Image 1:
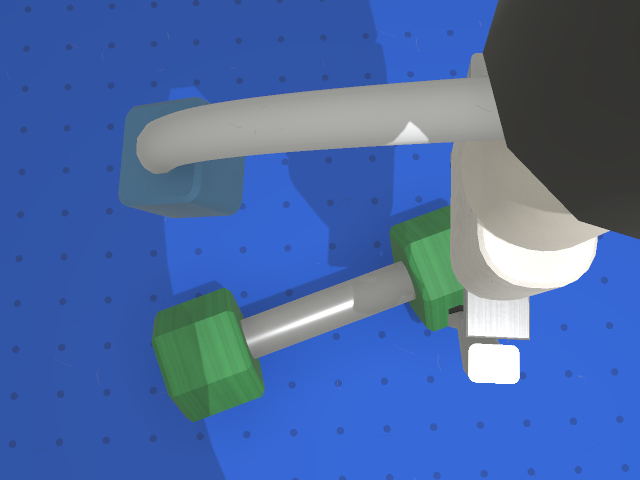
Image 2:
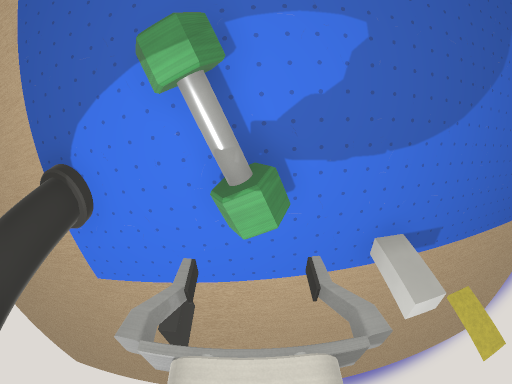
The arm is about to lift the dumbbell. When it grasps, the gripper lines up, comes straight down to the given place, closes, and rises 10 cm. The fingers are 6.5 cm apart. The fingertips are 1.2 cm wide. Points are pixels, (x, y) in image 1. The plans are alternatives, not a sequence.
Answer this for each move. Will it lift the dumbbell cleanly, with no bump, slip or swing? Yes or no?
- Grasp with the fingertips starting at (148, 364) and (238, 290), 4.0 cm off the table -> No
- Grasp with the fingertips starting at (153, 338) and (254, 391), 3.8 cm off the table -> No
